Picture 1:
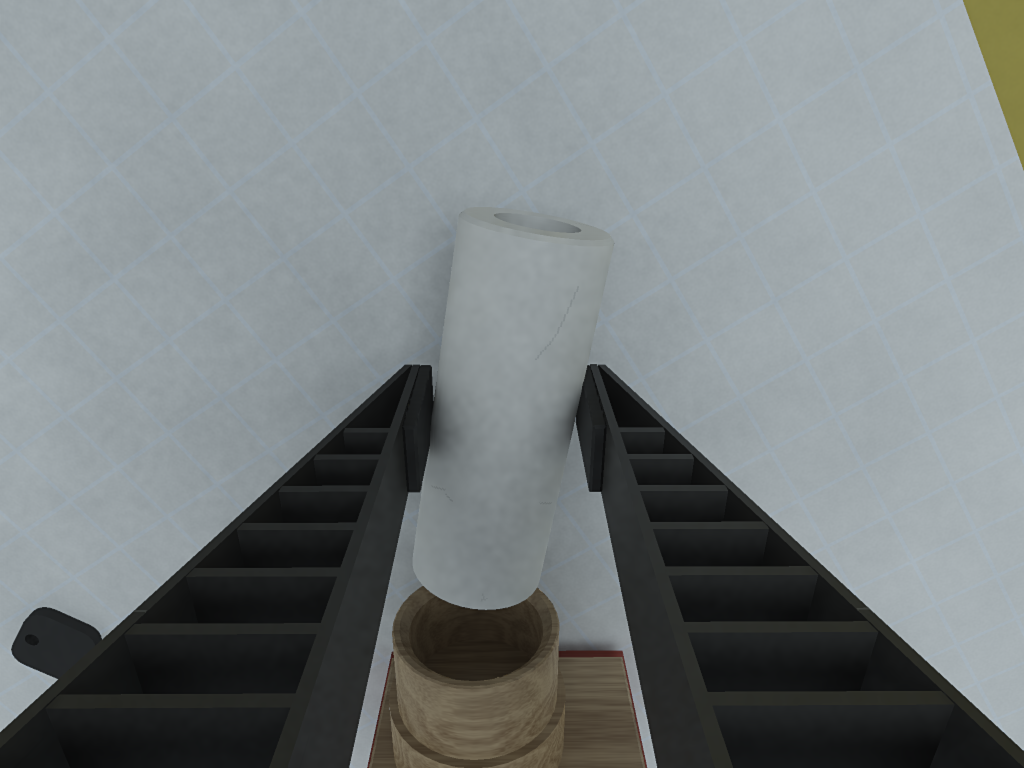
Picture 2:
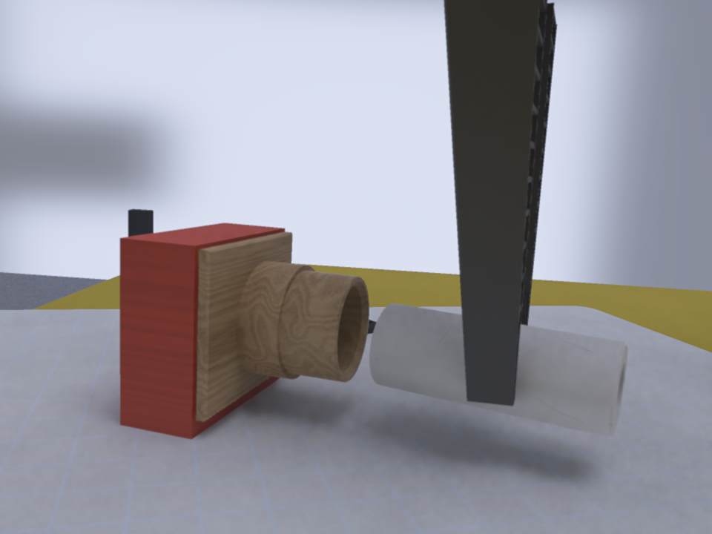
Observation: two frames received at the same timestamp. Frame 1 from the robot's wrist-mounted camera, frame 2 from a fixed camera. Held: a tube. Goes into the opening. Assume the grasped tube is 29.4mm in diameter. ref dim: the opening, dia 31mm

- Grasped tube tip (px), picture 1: [476, 565]
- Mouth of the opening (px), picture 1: [476, 621]
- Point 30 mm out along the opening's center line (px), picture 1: [473, 510]
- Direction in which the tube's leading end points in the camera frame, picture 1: [-0.16, 0.92, 0.37]
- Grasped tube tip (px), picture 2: [387, 344]
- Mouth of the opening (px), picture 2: [353, 329]
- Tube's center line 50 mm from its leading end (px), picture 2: [528, 371]
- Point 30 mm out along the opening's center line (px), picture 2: [435, 340]
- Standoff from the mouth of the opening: 13 mm
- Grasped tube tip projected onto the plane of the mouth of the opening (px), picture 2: [353, 339]
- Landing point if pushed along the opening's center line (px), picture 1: [477, 610]
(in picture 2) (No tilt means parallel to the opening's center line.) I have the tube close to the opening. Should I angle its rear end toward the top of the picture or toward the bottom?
Top
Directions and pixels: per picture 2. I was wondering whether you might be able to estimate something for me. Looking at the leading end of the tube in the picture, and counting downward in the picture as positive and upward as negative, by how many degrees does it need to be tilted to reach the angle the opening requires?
+3°
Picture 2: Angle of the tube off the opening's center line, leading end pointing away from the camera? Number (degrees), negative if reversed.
9
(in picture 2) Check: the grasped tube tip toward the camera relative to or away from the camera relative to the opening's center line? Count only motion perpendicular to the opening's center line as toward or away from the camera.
Away
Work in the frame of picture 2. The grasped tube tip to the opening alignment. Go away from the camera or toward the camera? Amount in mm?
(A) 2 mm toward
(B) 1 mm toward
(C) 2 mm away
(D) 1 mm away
B
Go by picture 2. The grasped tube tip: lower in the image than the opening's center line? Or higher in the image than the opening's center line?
Lower
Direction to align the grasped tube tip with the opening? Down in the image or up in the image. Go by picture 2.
Up
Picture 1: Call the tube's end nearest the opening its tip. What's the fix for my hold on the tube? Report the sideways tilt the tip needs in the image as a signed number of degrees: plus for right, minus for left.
9°
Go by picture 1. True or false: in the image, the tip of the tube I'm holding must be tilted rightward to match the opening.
True
